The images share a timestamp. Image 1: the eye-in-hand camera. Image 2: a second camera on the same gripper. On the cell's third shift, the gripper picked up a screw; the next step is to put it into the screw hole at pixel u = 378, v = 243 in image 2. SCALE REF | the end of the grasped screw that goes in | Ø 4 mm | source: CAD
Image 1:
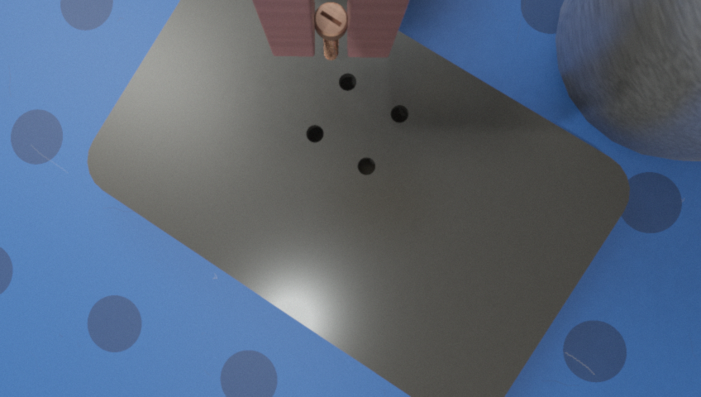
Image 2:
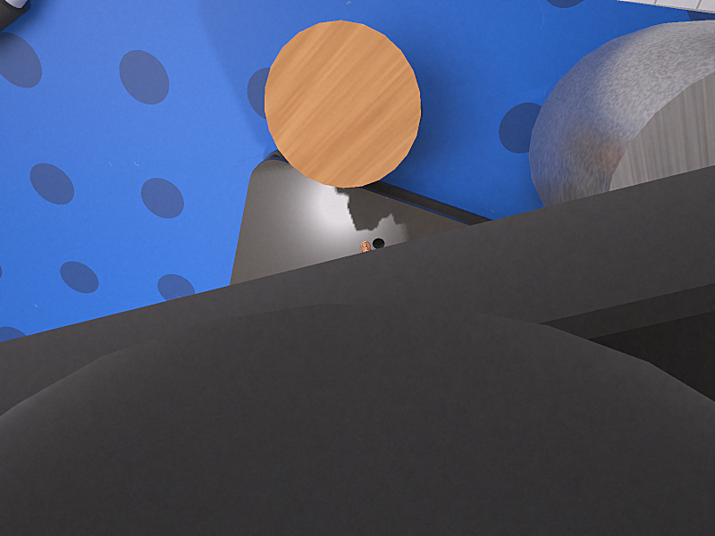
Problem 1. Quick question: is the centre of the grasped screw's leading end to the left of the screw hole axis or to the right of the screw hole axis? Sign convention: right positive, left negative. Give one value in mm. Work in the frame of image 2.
-5.3
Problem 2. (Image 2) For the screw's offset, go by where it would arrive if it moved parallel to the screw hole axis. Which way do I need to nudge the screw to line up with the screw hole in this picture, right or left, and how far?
Right, 5.3 mm
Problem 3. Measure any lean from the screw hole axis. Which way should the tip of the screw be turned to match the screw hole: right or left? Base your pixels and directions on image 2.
Right
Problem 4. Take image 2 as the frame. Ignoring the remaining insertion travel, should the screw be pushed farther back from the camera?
Yes.
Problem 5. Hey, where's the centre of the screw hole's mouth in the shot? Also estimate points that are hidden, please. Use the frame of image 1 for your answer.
(347, 82)
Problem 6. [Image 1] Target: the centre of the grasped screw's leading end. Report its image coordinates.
(331, 53)
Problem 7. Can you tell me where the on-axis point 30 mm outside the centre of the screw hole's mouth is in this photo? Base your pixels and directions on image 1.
(337, 44)
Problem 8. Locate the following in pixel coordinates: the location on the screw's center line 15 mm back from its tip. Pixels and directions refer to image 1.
(331, 32)
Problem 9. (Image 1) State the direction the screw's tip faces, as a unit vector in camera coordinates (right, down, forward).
[-0.05, 0.01, 1.00]
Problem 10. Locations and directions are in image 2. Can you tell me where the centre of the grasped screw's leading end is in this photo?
(365, 245)
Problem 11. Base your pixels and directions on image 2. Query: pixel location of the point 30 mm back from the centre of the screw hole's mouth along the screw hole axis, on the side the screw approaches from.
(375, 280)
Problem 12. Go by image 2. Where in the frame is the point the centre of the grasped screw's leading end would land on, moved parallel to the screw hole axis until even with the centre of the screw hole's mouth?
(367, 234)
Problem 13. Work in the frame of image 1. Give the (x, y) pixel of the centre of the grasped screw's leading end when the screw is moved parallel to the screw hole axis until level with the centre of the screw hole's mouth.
(334, 65)
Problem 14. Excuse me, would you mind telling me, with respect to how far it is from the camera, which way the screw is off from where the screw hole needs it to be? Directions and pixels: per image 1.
Too far from the camera
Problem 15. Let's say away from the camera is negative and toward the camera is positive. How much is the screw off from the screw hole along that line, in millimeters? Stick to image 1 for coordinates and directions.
-6.0 mm
